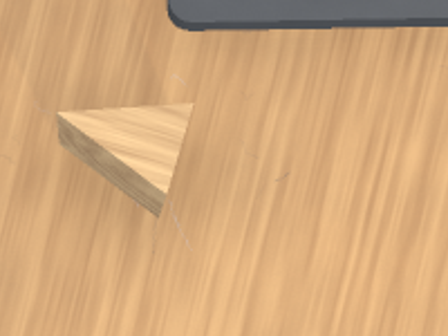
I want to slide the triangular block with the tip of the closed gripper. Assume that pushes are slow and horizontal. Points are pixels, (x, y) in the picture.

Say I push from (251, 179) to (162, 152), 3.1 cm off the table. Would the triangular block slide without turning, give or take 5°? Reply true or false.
true

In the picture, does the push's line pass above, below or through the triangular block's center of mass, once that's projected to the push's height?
Through it

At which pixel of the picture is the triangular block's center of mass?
(136, 152)

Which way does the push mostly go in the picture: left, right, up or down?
left
